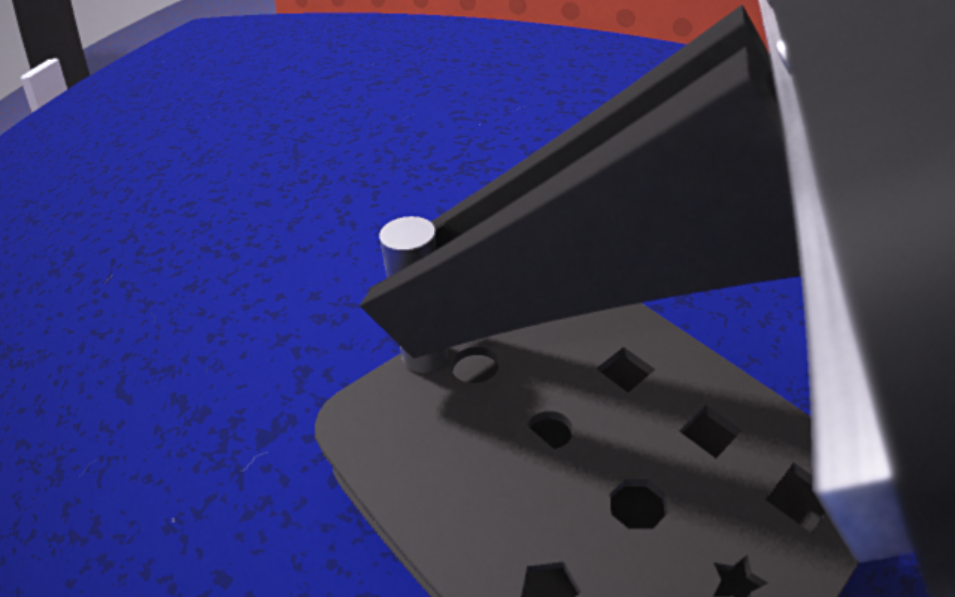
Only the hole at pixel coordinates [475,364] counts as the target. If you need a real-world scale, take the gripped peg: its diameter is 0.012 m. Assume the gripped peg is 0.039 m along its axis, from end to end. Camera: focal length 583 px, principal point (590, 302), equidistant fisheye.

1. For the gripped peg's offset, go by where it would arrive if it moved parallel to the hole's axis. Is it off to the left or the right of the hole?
left

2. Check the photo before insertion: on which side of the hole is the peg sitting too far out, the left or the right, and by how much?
The left, 12.4 mm

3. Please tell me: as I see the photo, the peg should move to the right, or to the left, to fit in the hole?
To the right

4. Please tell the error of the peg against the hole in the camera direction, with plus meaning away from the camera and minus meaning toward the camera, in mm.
+5.1 mm
